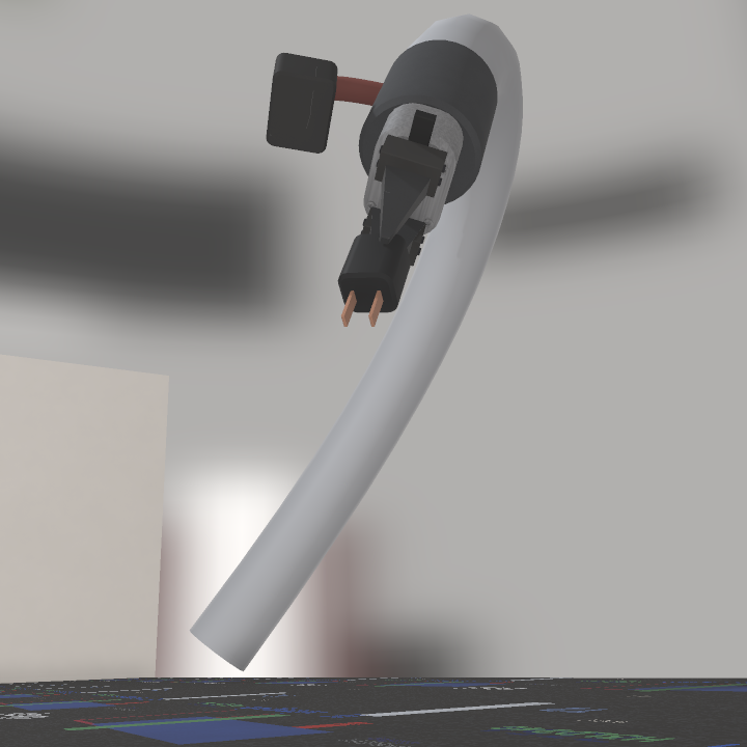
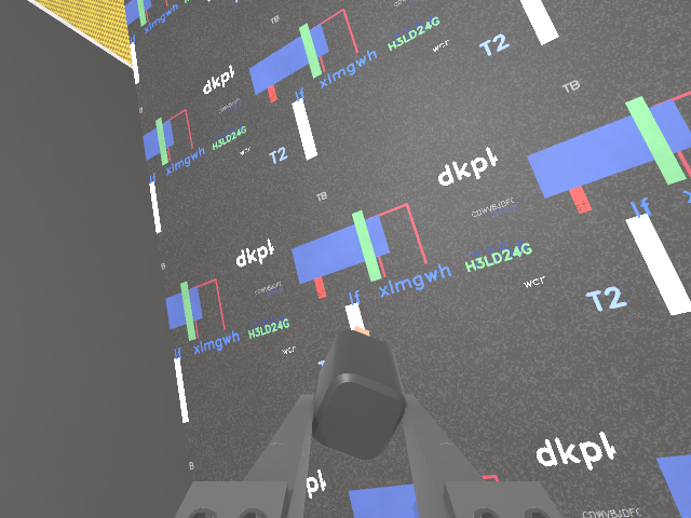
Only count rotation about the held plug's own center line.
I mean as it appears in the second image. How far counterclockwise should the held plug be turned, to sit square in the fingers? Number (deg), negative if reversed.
+23
